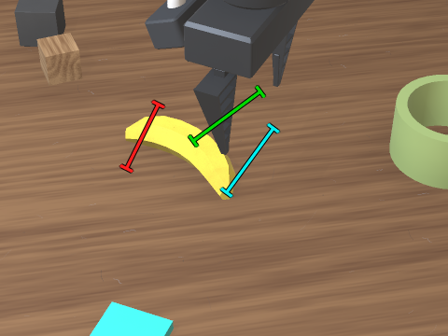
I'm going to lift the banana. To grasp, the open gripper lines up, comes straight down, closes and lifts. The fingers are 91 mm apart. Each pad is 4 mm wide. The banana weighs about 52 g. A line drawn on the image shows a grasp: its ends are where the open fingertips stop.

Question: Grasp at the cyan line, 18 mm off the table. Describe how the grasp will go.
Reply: The fingers miss it, and close on air.
